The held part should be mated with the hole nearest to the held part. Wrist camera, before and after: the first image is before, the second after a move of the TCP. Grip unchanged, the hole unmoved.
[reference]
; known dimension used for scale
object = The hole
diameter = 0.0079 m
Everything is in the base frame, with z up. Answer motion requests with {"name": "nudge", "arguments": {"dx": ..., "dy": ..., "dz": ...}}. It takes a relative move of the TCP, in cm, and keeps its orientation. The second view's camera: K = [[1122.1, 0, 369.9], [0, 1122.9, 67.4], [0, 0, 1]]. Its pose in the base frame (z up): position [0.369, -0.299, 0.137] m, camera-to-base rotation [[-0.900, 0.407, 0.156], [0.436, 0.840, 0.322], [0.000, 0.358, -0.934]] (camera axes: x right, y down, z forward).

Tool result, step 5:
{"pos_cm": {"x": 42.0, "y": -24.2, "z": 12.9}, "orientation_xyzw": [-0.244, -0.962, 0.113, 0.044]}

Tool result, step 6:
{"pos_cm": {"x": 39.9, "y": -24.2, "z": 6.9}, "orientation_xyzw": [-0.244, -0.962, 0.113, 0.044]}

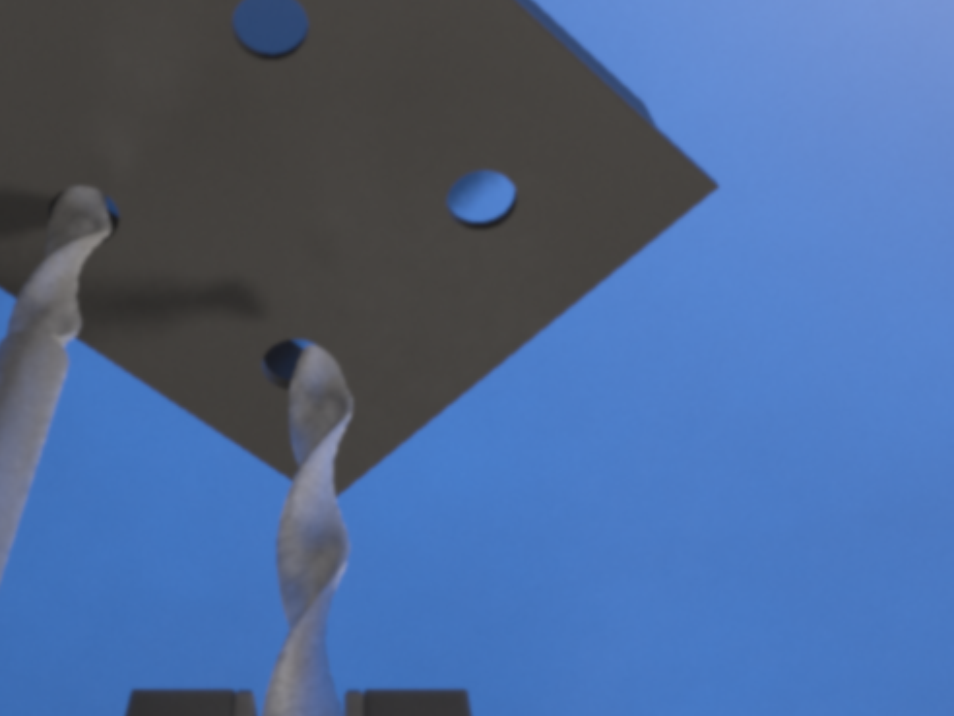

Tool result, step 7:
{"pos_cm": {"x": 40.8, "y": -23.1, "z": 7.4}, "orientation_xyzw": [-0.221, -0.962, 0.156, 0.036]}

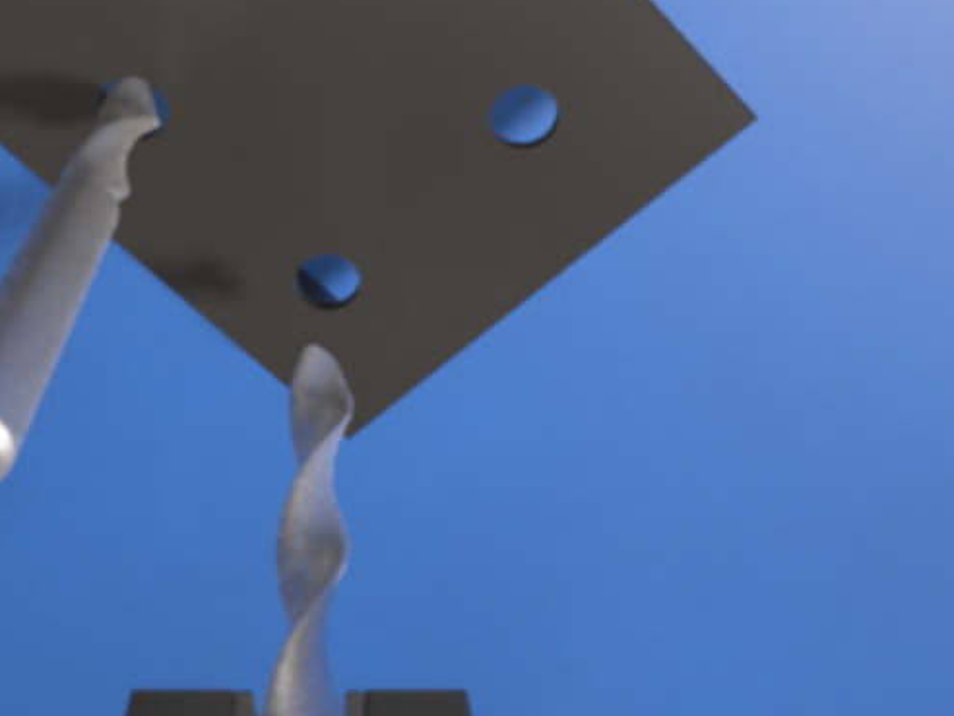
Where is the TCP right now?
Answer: {"x": 40.8, "y": -23.1, "z": 7.4}
